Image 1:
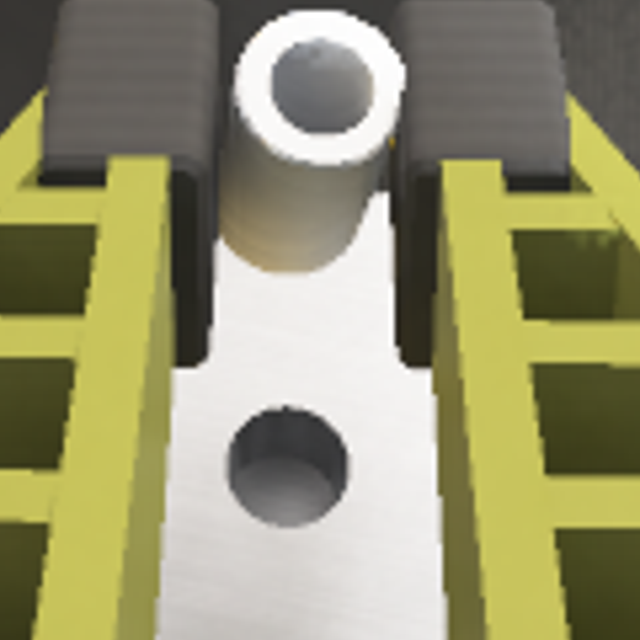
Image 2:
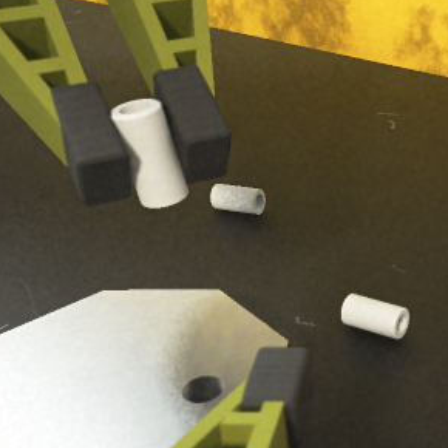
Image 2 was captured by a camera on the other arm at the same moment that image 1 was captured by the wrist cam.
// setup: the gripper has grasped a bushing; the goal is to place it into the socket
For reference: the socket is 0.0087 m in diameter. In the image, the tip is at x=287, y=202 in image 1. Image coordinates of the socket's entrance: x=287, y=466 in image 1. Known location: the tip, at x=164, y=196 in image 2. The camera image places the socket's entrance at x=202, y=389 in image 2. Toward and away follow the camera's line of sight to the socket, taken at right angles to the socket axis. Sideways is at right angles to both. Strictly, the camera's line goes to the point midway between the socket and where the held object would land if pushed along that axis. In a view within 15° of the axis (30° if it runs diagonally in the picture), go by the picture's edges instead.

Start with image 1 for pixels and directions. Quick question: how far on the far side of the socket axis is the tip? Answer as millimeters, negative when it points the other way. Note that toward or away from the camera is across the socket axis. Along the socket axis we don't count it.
1.2
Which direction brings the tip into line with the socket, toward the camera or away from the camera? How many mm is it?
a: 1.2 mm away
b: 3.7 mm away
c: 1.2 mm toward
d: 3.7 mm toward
c
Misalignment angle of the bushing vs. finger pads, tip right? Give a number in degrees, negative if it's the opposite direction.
-6
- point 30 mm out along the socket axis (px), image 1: x=311, y=321
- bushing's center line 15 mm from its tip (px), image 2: x=136, y=113
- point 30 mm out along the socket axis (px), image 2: x=169, y=267
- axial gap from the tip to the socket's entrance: 44.6 mm
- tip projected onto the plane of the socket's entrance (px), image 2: x=215, y=389
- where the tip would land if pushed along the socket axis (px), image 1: x=257, y=445
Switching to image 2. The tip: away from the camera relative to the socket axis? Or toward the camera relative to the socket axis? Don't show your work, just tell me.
toward
